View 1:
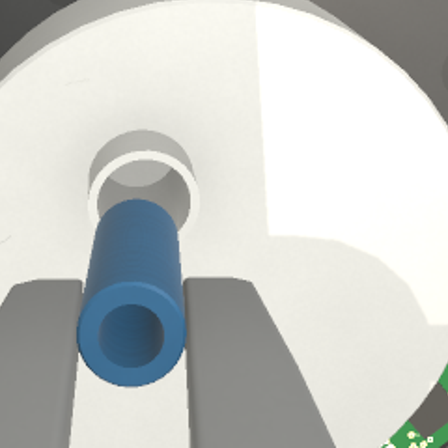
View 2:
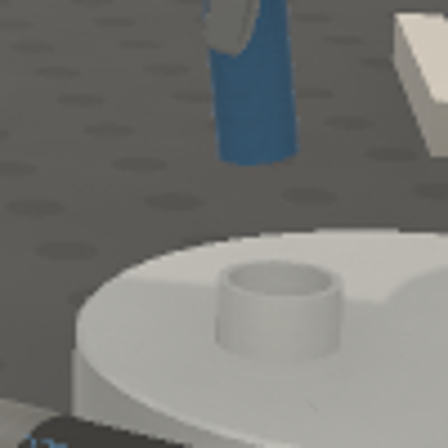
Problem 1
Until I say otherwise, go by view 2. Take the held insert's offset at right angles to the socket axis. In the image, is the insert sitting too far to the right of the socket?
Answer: No
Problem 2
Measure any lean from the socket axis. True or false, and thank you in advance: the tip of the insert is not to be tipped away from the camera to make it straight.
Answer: True
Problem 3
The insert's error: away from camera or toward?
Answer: Toward the camera.
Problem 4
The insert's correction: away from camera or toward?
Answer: Away from the camera.
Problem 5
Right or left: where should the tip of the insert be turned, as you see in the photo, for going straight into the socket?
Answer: left
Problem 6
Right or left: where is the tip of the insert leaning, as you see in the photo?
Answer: right
